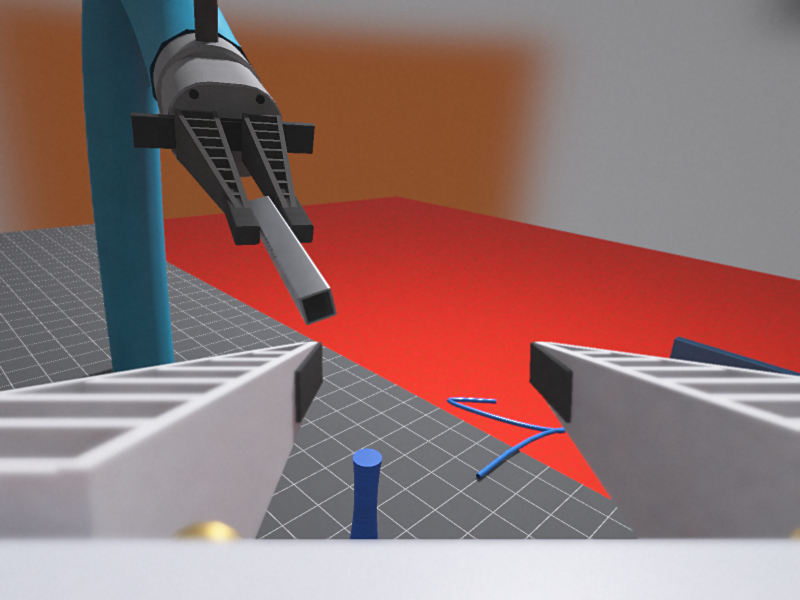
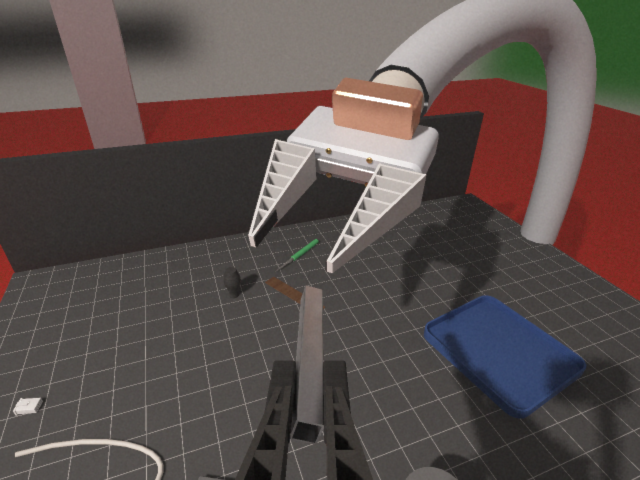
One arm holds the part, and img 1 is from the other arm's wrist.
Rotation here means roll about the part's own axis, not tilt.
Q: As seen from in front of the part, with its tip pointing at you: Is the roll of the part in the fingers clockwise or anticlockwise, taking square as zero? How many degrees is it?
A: Anticlockwise, 16°
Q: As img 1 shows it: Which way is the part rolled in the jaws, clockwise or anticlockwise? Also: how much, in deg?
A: Anticlockwise, 16°
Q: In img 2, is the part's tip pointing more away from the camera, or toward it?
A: Away
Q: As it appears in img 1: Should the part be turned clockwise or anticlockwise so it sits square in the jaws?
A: Clockwise
